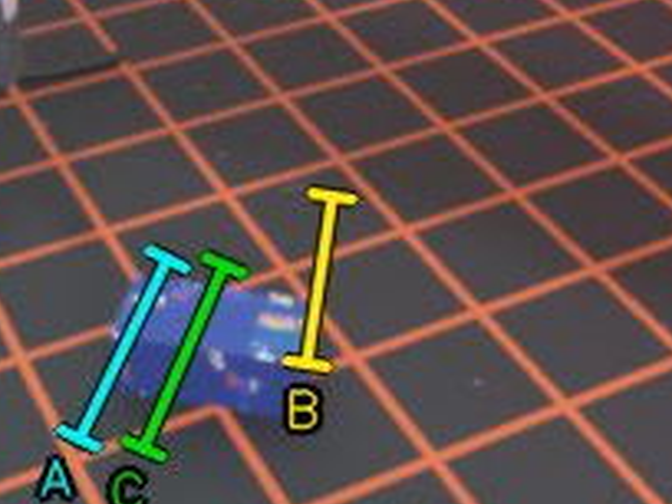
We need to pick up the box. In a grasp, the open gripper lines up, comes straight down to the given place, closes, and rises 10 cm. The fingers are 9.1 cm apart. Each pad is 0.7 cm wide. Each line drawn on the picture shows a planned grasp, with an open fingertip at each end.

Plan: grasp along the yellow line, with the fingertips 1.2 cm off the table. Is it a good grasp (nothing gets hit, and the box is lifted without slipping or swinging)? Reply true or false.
false
